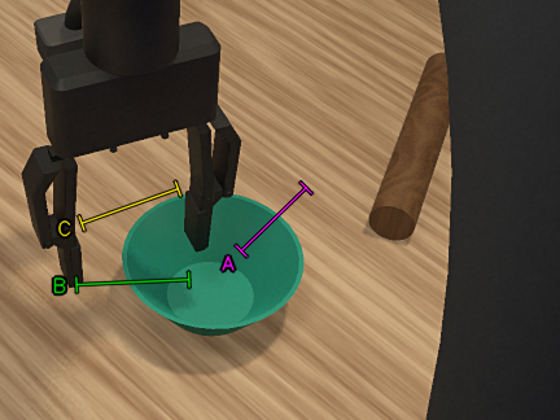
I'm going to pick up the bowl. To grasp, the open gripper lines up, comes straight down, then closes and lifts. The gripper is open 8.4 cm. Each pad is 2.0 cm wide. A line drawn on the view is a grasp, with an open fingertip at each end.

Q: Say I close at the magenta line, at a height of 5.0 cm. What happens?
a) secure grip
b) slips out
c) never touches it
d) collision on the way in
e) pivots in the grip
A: c
